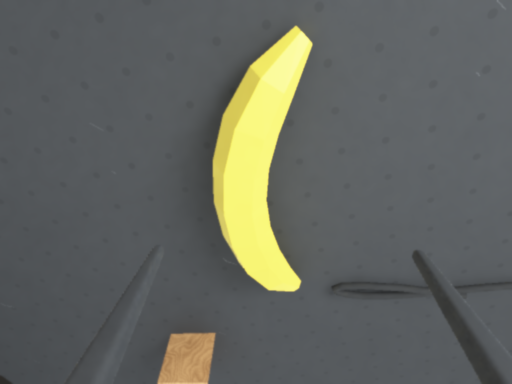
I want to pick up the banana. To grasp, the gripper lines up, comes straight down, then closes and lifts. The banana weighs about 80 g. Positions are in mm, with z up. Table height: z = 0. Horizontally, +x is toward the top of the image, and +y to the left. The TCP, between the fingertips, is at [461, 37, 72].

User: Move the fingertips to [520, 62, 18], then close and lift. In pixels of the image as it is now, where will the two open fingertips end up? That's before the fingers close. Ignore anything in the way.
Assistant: [120, 65] and [342, 66]

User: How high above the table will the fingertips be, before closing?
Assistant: 18 mm

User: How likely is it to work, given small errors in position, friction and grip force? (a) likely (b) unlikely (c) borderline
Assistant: b

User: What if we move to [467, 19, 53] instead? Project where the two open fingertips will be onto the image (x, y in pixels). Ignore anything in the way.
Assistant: [214, 208] and [441, 212]

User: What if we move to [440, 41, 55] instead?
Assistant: [172, 256] and [376, 260]
